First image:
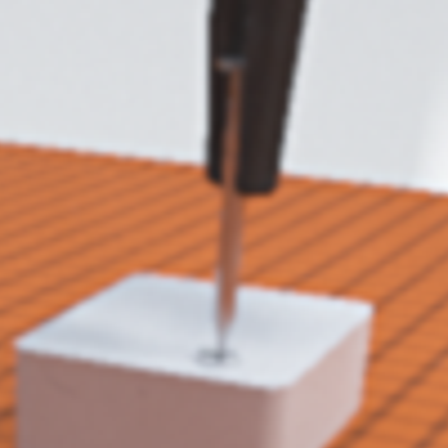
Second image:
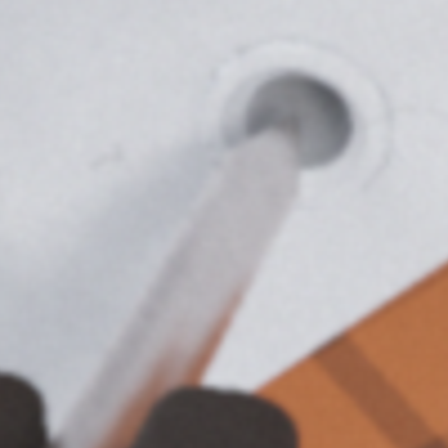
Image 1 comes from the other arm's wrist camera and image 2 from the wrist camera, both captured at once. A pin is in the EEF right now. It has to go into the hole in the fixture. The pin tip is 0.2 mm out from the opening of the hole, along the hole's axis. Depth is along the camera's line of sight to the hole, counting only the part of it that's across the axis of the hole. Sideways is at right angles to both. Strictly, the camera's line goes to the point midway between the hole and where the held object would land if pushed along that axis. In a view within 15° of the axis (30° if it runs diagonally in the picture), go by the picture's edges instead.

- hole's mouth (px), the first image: (217, 353)
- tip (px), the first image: (221, 352)
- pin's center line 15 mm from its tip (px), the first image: (227, 276)
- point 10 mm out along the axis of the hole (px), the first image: (221, 303)
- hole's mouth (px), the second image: (293, 131)
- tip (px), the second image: (293, 120)
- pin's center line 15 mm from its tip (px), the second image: (215, 258)
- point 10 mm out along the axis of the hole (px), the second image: (244, 219)
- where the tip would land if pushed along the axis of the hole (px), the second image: (293, 118)
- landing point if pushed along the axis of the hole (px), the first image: (221, 353)
